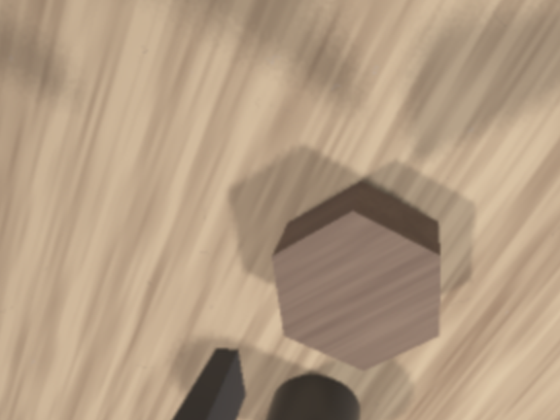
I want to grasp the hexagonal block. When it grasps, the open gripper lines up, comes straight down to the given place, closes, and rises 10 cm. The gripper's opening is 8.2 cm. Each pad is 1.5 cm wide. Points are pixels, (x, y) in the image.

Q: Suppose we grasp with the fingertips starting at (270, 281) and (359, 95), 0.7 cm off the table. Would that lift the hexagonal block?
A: No.
